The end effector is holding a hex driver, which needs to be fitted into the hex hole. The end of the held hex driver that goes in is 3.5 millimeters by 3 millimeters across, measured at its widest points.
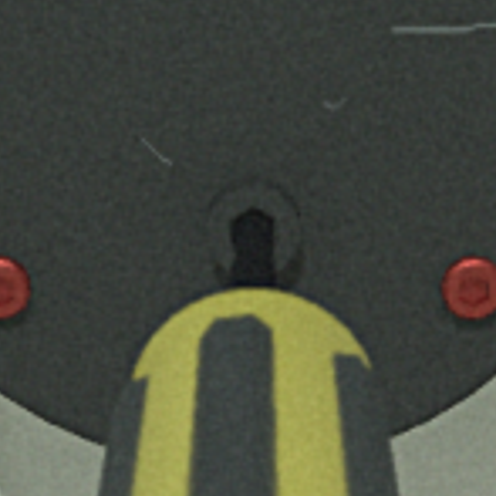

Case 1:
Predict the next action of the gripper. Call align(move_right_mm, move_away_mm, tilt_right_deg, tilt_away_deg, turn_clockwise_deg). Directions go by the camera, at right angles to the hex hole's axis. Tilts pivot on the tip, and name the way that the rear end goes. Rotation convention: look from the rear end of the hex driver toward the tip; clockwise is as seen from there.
align(0.0, 0.0, 0, 0, 0)
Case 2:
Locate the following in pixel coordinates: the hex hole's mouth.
(253, 232)
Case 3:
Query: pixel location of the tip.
(253, 233)
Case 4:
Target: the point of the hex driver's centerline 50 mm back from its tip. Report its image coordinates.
(252, 482)
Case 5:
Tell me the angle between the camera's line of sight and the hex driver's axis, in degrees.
17°
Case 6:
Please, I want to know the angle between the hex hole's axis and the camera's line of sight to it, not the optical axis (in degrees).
17°
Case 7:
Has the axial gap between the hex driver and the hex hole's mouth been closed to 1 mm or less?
Yes
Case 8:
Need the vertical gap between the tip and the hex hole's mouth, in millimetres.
0.1 mm
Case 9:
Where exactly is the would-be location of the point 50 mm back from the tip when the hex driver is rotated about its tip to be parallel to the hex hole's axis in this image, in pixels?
(252, 482)
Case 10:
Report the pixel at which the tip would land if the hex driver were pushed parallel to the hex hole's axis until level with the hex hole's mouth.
(253, 232)
